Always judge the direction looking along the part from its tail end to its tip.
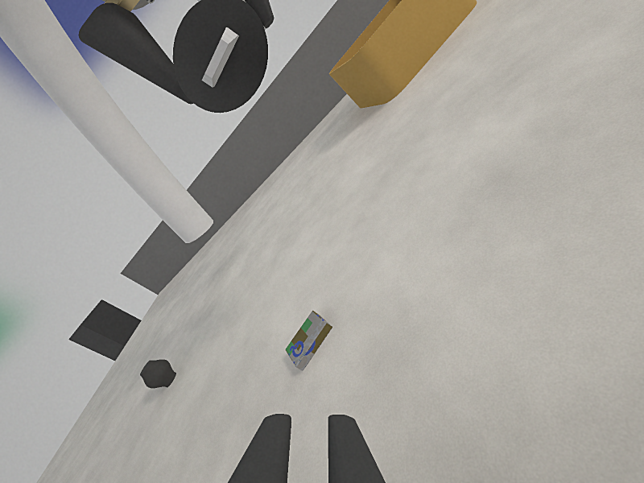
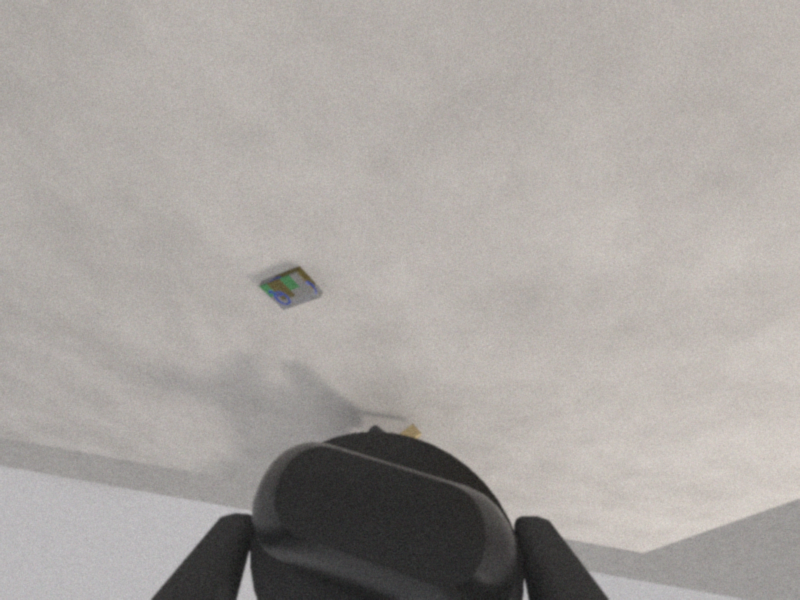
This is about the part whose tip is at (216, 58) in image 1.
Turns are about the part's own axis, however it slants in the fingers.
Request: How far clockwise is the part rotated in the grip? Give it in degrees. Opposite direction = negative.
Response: 16

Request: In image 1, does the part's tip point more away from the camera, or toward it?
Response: toward

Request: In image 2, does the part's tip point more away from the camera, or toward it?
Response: away
